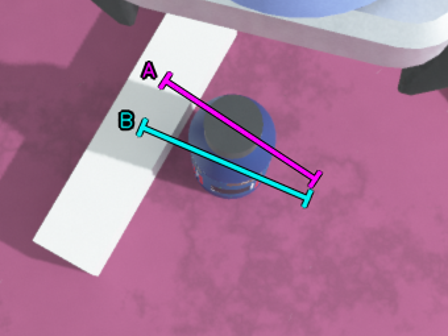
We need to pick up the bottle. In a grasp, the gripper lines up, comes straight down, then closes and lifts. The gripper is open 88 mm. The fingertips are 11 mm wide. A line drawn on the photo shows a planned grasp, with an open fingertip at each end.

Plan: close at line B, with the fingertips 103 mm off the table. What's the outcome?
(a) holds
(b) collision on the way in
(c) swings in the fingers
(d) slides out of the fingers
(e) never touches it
d
